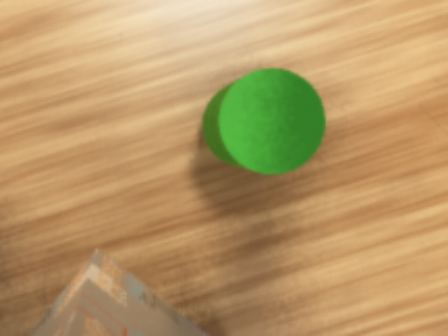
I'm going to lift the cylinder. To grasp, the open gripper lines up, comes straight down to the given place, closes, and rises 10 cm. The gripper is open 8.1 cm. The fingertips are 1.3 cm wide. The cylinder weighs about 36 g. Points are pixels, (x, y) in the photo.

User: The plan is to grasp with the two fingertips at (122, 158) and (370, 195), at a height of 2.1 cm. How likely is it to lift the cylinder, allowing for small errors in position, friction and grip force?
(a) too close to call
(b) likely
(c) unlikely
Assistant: a
